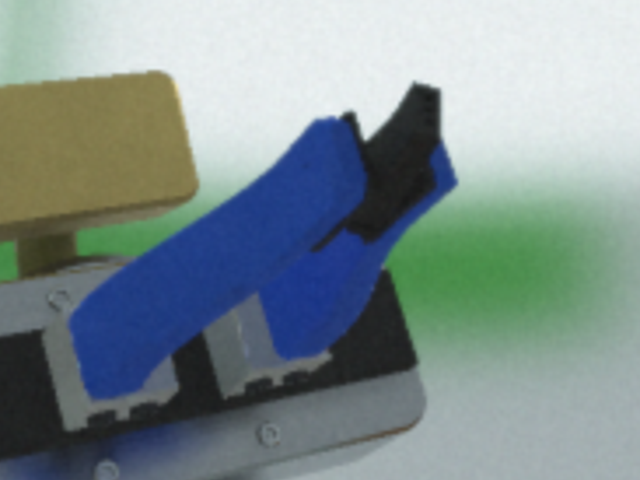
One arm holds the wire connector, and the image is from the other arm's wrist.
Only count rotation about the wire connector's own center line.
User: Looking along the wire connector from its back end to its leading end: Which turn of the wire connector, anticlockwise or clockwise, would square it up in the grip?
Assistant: clockwise
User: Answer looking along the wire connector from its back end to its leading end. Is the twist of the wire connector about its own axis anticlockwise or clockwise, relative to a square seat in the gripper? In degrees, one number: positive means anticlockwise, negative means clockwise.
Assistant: +24
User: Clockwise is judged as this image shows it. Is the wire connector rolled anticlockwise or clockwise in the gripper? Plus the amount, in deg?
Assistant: clockwise, 24°
